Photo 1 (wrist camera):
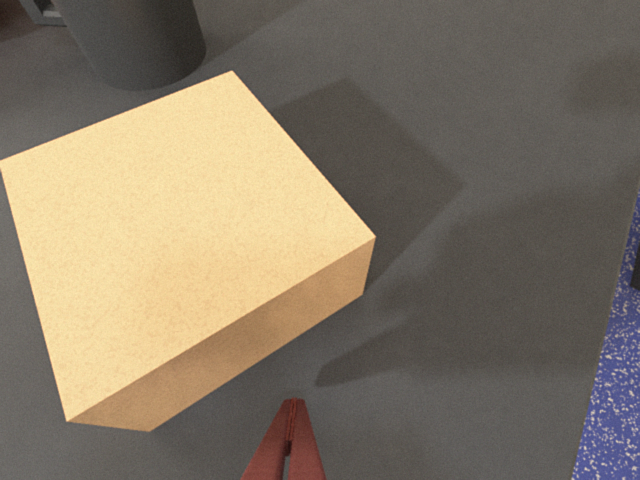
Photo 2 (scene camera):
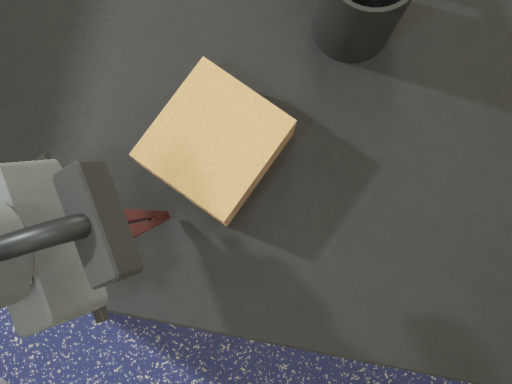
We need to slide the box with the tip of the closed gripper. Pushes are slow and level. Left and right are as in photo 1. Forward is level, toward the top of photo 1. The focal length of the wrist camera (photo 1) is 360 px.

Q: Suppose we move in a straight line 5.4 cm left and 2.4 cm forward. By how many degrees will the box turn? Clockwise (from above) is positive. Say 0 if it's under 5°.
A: 25
